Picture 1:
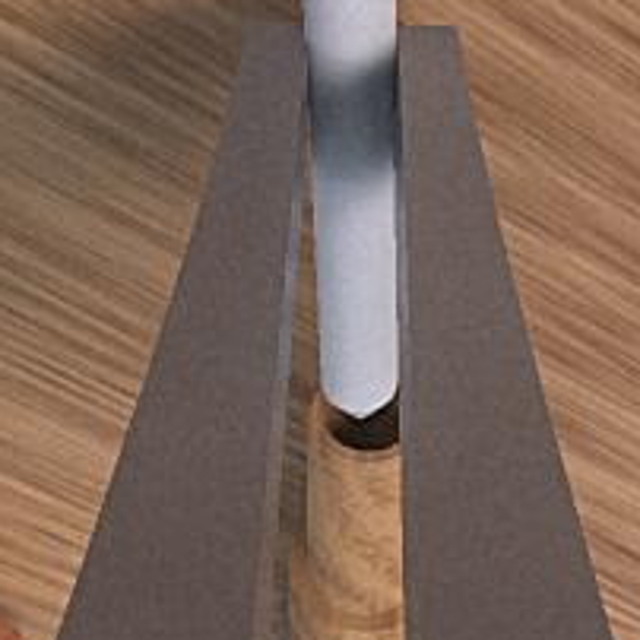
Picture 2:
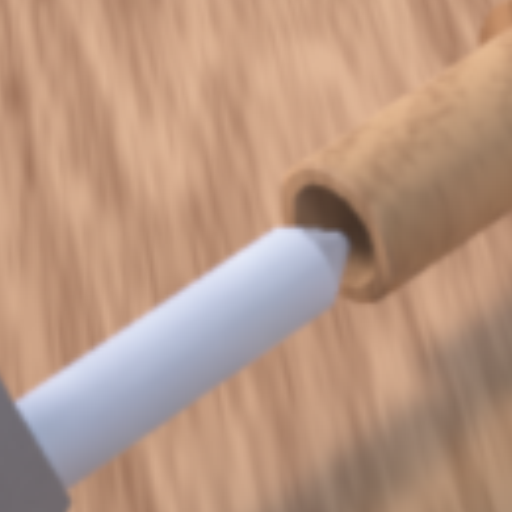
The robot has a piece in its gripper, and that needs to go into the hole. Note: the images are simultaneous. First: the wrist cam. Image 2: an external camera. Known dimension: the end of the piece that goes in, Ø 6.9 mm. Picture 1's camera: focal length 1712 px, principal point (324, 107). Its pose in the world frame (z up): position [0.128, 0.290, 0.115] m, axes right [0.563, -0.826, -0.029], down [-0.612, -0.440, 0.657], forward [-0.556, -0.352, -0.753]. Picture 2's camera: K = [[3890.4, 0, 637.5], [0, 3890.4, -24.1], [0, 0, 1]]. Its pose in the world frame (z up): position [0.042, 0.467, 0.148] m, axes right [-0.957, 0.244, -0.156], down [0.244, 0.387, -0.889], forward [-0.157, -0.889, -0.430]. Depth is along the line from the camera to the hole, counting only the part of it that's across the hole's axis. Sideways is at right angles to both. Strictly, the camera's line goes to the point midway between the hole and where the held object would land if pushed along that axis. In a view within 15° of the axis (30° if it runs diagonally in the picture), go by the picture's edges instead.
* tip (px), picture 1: (360, 410)
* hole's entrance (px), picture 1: (368, 415)
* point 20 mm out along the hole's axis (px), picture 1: (371, 266)
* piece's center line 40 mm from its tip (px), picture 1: (351, 85)
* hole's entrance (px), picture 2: (333, 235)
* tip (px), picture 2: (340, 243)
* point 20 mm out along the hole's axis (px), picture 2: (131, 369)
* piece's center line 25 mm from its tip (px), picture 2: (90, 413)
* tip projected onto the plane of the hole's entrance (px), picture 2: (342, 242)
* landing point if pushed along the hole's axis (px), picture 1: (360, 412)
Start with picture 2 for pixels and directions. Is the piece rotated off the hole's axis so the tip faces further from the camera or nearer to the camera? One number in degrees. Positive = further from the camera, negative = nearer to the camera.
1
